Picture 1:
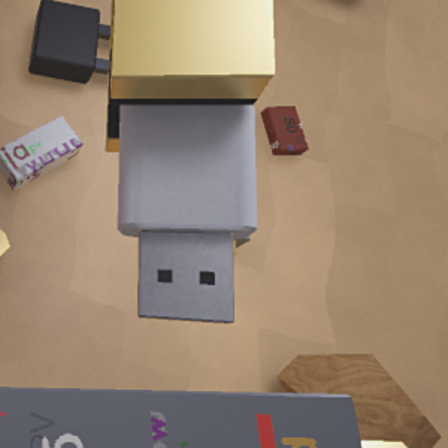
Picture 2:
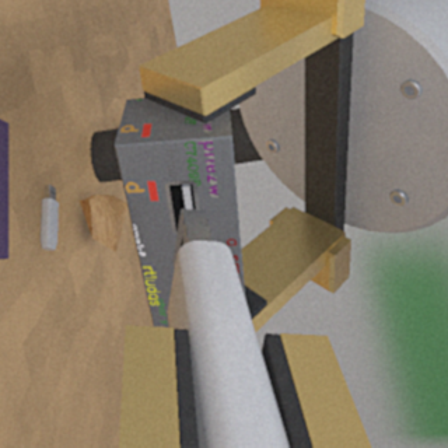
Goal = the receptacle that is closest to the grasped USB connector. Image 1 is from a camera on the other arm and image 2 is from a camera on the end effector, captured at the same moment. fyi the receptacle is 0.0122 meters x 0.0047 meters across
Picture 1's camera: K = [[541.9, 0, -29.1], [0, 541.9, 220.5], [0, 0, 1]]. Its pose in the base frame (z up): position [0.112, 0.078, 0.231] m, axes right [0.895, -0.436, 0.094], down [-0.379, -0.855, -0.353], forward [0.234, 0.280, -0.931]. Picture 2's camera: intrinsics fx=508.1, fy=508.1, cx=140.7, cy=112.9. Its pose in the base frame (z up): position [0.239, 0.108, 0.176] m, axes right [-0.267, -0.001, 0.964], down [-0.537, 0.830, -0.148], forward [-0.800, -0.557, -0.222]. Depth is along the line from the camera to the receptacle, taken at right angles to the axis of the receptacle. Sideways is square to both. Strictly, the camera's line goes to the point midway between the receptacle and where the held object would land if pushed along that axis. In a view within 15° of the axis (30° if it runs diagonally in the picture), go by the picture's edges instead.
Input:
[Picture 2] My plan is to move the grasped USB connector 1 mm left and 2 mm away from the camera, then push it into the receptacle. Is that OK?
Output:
Not yet. Tilt the grasped USB connector's rear end 8 deg left and 4 deg away from the camera, pivoting on its tip. Twist it 15 deg counterclockwise, as seen from its rear end. Then make that move, and push it straight in.
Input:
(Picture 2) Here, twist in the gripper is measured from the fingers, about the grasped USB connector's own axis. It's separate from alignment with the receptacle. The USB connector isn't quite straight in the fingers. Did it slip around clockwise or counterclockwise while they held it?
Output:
It slipped around clockwise, 3 degrees.
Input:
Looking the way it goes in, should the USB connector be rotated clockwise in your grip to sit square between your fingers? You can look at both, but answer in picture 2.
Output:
No
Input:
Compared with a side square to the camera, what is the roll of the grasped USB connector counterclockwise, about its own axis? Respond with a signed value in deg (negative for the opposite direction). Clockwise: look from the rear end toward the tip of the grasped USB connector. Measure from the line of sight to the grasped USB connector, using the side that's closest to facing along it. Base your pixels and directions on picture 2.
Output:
-17
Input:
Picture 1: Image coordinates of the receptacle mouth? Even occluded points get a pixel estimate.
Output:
(176, 394)
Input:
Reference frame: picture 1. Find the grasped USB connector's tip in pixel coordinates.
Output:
(183, 320)
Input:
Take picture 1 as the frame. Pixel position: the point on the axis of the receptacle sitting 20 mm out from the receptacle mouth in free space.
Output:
(161, 249)
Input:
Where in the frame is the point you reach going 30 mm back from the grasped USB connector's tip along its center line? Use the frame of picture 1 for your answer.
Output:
(183, 113)
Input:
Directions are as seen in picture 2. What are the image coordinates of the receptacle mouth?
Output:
(184, 208)
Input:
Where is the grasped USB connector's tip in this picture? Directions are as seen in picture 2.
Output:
(188, 235)
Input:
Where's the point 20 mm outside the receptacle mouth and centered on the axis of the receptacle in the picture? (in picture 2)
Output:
(180, 286)
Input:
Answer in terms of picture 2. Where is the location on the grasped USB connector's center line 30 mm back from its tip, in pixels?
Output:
(217, 383)
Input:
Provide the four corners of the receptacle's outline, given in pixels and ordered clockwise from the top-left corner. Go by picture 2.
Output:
(168, 184), (192, 183), (198, 230), (176, 231)
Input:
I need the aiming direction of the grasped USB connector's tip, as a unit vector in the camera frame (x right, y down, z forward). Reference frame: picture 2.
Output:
[-0.04, -0.43, 0.90]
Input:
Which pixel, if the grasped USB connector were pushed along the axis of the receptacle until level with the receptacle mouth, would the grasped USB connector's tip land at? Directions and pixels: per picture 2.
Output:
(189, 201)
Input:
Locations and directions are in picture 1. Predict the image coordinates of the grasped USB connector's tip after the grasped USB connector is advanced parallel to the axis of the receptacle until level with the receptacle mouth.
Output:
(191, 394)
